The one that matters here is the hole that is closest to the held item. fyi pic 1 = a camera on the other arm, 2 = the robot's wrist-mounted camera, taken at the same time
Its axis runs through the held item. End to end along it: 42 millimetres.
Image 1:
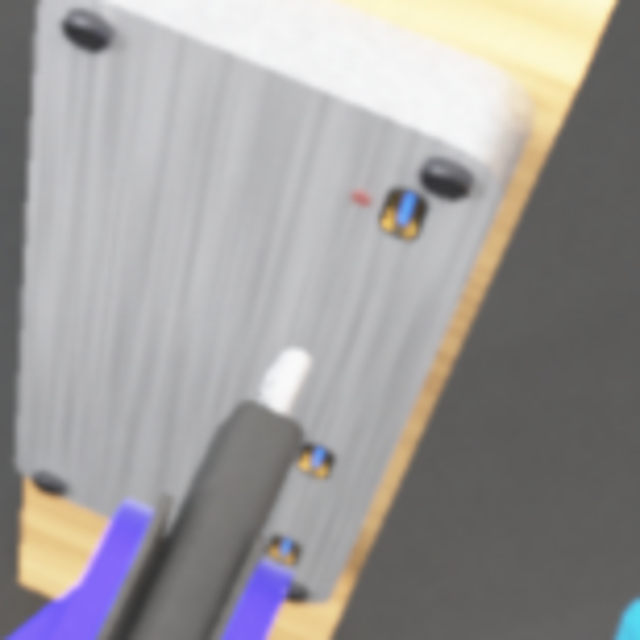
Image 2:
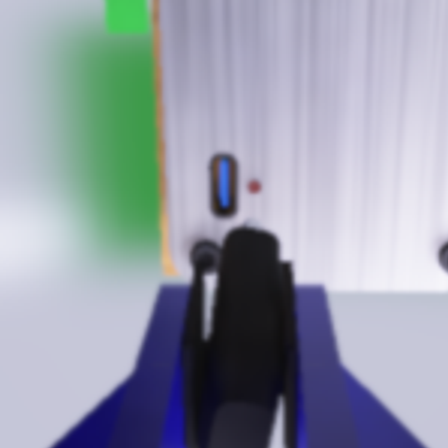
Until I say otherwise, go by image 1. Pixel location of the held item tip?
[291, 365]

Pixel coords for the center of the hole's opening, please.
[403, 214]

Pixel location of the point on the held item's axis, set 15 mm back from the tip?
[227, 503]

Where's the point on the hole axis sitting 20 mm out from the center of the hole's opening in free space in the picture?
[325, 386]

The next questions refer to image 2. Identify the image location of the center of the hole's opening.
[223, 186]

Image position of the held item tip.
[247, 248]

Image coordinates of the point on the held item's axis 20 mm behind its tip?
[244, 325]

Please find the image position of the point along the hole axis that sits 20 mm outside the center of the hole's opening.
[217, 242]

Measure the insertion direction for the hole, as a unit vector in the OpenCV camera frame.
[0.00, -0.38, 0.92]

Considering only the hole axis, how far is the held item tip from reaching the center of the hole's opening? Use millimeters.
20 mm

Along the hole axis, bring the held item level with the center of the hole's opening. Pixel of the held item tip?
[249, 192]

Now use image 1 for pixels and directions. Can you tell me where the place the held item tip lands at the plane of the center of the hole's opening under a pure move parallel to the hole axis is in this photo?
[369, 195]

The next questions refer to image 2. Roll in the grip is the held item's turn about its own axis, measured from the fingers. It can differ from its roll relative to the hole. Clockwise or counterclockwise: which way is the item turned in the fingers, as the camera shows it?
clockwise

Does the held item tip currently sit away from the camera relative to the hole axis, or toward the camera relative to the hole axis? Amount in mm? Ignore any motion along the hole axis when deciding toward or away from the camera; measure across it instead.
away, 1 mm

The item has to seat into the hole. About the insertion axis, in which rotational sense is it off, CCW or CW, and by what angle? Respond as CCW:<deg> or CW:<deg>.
CW:11

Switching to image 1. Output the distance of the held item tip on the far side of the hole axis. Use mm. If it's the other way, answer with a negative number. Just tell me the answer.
-1
